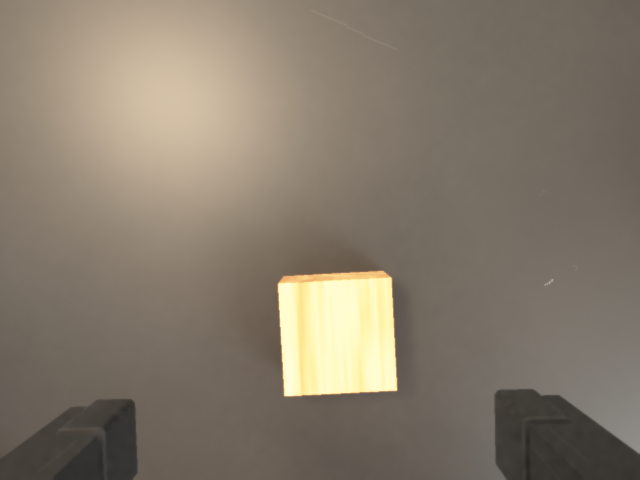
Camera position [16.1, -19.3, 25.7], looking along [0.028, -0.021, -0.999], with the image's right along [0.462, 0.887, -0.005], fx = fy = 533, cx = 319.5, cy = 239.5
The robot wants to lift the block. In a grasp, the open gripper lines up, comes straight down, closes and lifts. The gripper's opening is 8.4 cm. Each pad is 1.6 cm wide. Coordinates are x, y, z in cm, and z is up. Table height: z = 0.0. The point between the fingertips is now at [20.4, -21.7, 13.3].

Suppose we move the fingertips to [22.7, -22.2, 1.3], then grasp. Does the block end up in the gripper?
Yes

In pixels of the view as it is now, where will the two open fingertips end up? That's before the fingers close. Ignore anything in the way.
[242, 380] and [424, 375]

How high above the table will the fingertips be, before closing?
1.3 cm

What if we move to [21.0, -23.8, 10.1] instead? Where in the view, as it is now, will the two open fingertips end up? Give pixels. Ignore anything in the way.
[121, 442] and [404, 436]

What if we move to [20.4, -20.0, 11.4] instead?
[216, 380] and [527, 372]

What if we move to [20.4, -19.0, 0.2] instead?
[281, 301] and [456, 296]

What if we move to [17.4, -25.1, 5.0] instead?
[98, 324] and [312, 318]

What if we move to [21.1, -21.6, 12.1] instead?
[167, 439] and [493, 431]
